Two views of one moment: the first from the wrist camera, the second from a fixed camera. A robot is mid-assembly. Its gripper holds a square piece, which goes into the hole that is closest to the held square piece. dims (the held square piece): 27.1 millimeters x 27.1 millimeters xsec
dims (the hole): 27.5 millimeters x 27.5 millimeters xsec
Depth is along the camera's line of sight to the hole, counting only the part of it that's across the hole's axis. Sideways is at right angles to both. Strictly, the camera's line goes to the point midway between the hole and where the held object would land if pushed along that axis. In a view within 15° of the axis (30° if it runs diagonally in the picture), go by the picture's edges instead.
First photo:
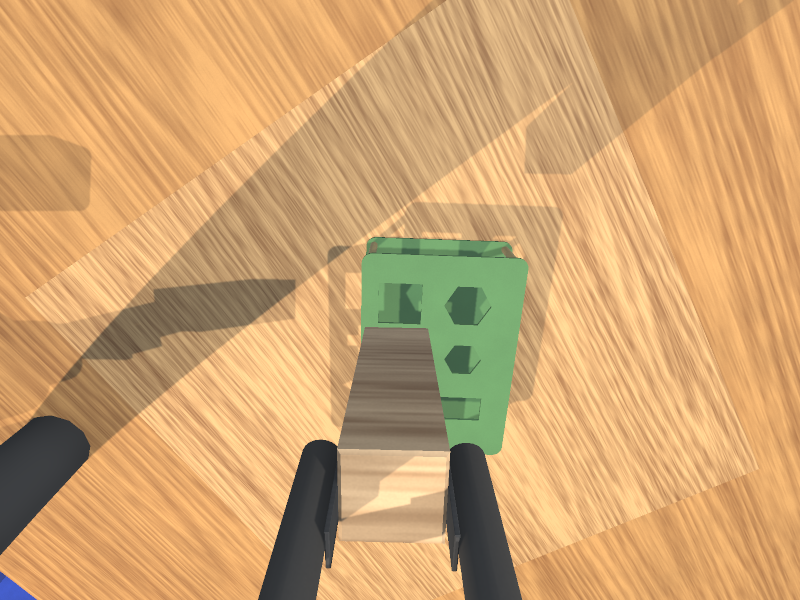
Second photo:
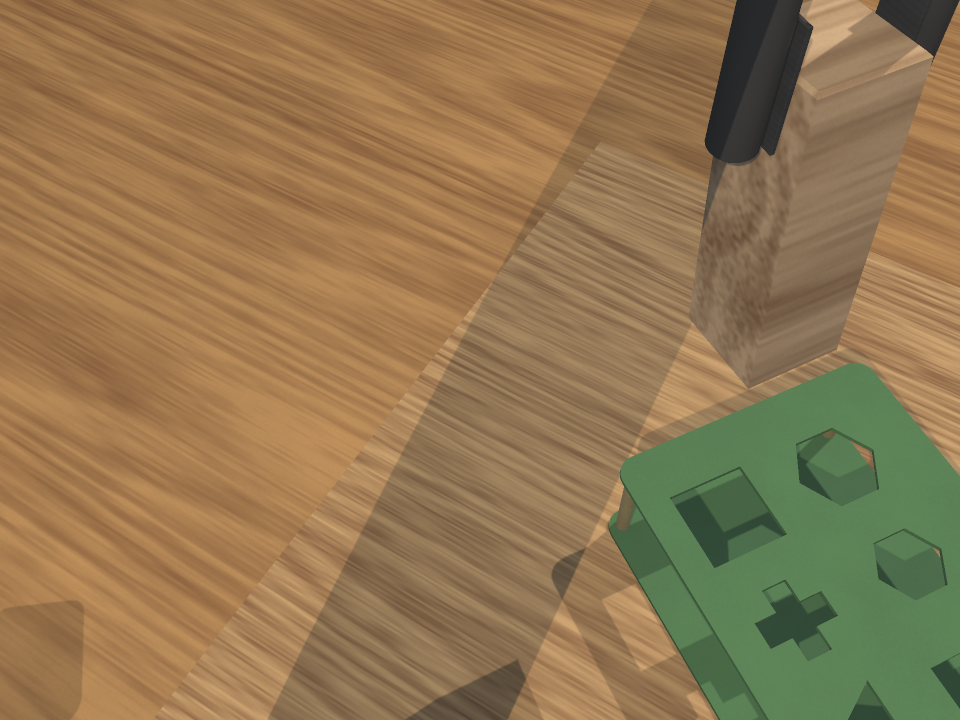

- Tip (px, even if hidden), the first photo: [395, 355]
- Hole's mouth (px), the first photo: [400, 303]
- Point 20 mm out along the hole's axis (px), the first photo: [400, 316]
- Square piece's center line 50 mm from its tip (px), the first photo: [394, 416]
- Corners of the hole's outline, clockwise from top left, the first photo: [378, 282], [422, 284], [420, 324], [378, 322]
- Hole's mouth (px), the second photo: [727, 515]
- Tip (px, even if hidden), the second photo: [760, 335]
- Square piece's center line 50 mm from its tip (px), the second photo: [795, 190]
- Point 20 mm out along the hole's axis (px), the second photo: [739, 487]
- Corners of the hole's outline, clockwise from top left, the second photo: [669, 497], [740, 466], [787, 534], [714, 568]
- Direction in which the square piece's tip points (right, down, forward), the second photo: [0.05, 0.63, 0.77]
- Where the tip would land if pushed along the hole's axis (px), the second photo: [703, 490]
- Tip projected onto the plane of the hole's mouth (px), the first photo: [397, 287]
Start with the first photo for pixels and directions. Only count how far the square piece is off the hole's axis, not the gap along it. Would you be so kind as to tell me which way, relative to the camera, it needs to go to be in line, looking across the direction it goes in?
Away from the camera
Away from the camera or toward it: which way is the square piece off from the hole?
toward
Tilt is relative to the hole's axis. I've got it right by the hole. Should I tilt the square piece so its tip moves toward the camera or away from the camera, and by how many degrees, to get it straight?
Tip toward the camera, 6°
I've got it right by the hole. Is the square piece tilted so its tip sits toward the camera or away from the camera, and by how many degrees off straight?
Tip away from the camera, 6°
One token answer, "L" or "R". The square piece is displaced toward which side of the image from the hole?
L
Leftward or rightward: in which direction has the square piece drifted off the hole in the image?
Leftward
